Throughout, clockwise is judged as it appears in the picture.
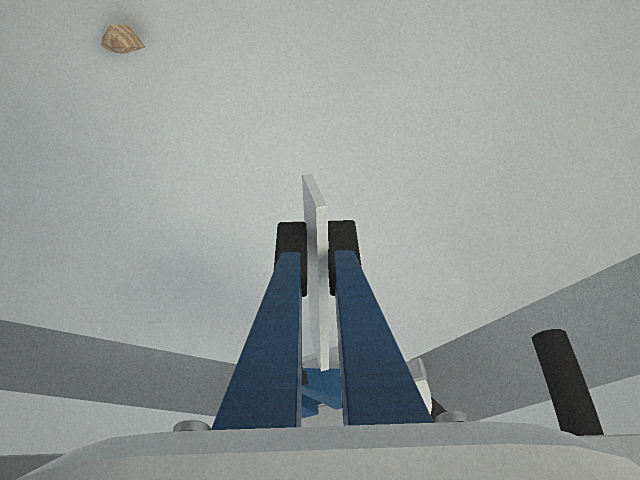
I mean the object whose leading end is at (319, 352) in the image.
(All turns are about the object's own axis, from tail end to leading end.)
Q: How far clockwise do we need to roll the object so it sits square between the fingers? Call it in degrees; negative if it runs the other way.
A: 13.1
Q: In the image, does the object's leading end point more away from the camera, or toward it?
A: away
